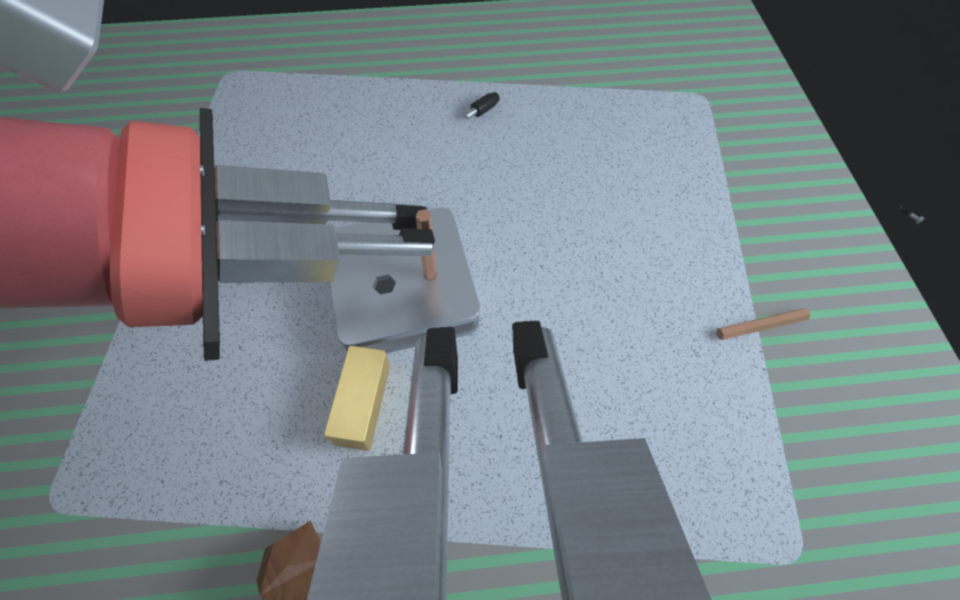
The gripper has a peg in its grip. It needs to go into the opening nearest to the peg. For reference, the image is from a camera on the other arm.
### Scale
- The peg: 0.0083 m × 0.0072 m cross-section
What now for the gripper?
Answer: It's lined up and straight, so slide it straight in.
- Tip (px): [430, 274]
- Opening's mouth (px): [430, 274]
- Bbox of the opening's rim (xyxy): [423, 269, 436, 280]
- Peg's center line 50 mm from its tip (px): [424, 227]
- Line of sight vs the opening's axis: 31°
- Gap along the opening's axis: 0 mm
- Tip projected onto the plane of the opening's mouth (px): [430, 274]
